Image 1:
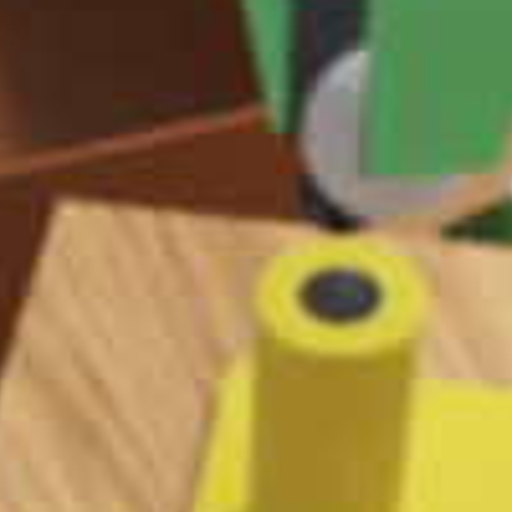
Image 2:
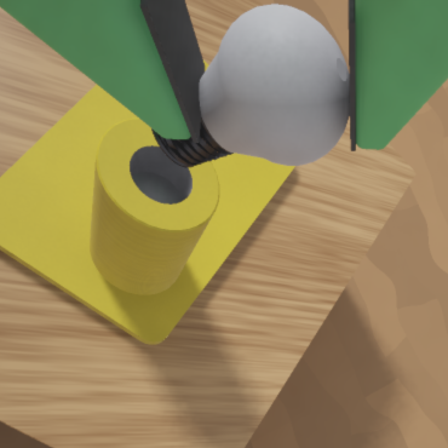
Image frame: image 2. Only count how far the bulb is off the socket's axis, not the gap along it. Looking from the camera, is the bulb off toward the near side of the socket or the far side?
Near side
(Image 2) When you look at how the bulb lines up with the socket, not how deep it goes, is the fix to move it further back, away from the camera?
Yes
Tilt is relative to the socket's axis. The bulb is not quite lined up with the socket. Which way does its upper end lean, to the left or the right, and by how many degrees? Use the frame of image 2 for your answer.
To the right, 31°
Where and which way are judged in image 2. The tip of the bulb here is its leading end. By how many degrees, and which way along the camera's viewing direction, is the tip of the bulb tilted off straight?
9° toward the camera
